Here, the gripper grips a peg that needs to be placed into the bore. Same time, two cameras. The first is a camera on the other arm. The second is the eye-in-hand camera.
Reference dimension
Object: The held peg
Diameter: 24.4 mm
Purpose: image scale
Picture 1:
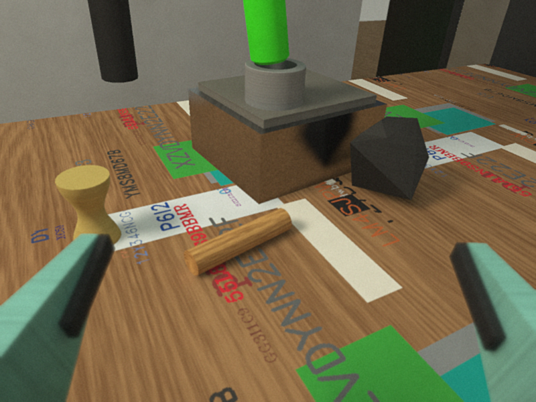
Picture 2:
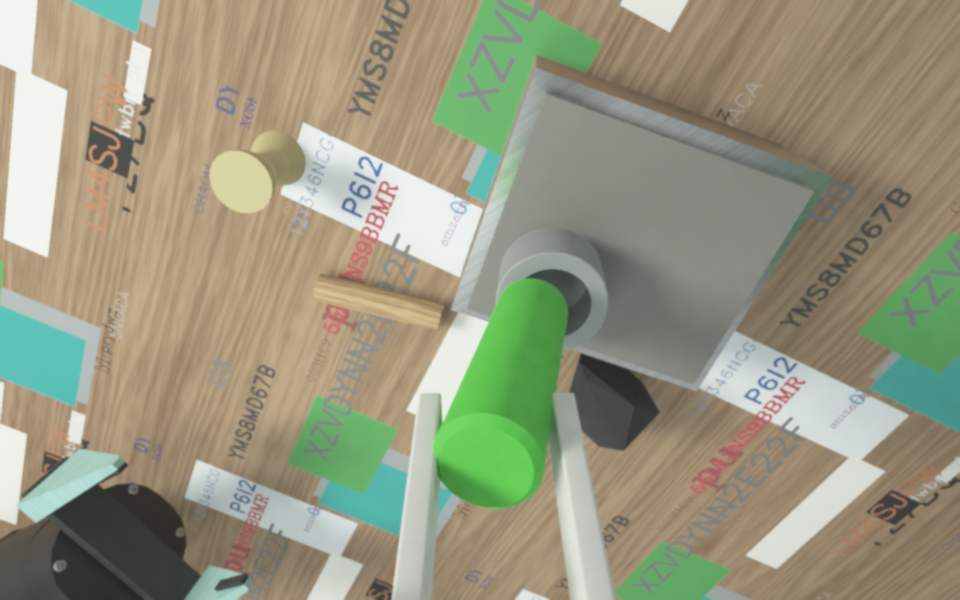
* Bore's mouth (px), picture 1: (275, 64)
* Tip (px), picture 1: (270, 60)
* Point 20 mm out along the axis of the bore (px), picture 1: (277, 30)
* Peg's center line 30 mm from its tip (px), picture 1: (265, 7)
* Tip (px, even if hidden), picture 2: (532, 309)
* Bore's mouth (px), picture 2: (551, 304)
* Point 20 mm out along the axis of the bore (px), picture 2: (553, 333)
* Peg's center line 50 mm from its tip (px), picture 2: (511, 380)
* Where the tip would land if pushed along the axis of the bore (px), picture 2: (532, 305)
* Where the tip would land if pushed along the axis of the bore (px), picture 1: (270, 65)
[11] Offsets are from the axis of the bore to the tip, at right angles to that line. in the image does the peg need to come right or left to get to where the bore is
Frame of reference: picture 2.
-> right
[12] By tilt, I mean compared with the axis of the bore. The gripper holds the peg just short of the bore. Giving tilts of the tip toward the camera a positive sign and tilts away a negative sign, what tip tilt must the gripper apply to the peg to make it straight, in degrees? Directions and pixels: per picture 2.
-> +6.0°
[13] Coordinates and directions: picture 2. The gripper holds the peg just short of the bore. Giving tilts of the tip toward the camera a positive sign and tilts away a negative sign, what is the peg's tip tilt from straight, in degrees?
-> -6.0°
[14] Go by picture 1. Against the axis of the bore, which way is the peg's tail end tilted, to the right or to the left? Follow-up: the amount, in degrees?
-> Left, 8.2°
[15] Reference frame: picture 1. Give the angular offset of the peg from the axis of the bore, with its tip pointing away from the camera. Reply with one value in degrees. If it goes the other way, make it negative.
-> 1.8
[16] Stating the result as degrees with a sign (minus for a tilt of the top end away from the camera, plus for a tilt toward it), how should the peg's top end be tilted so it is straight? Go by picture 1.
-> -1.8°
